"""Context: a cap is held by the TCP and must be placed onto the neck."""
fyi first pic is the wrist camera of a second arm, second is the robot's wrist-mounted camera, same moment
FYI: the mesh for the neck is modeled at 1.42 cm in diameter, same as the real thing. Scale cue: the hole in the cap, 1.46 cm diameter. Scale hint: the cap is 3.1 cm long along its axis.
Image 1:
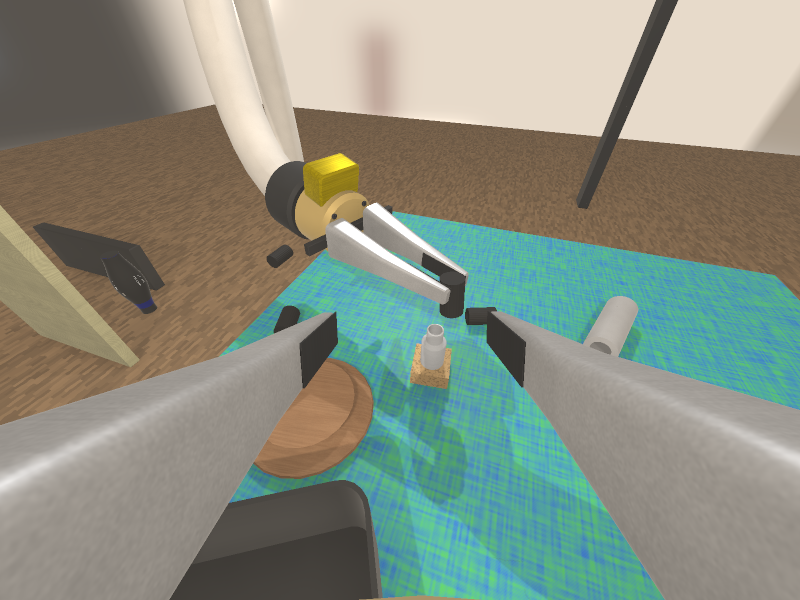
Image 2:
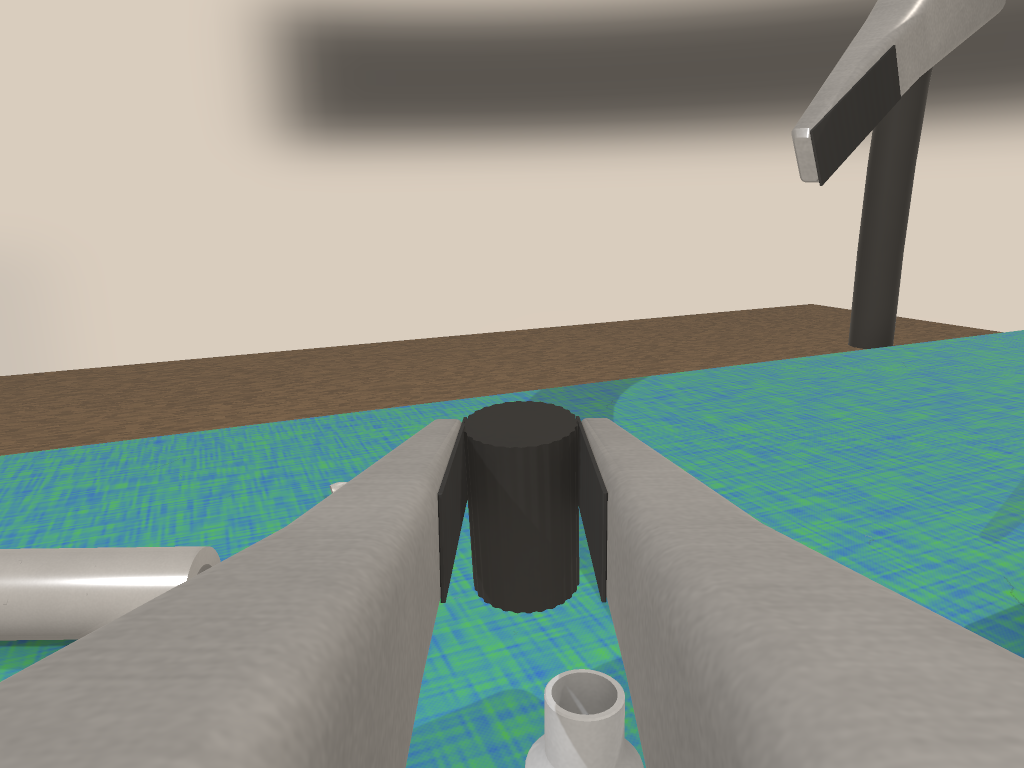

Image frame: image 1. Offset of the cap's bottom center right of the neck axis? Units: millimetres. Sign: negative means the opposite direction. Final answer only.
10.5

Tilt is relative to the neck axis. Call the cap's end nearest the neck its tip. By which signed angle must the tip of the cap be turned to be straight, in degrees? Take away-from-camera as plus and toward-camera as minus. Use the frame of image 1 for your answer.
+5°

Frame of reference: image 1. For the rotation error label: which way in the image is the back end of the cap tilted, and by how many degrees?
Left, 6°

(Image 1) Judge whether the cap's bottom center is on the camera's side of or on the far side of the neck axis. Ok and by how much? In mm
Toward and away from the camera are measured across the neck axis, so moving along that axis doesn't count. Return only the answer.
far side, 5.3 mm

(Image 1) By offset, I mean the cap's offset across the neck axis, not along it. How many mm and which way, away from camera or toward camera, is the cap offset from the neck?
5.3 mm away from the camera.
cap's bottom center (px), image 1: (451, 310)
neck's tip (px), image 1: (435, 329)
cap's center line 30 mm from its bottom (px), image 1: (452, 278)
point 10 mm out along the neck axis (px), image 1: (436, 321)
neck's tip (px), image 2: (584, 692)
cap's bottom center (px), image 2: (526, 579)
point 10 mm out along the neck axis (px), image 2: (584, 642)
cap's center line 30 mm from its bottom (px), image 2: (520, 425)
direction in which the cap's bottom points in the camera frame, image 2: [0.04, 0.93, 0.35]
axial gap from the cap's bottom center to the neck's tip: 18.6 mm
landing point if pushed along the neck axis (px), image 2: (528, 671)
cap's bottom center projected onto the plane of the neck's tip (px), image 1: (448, 327)

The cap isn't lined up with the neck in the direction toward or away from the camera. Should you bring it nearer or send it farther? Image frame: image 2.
Nearer

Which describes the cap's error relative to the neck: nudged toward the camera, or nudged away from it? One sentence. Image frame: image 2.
It's nudged away from the camera.
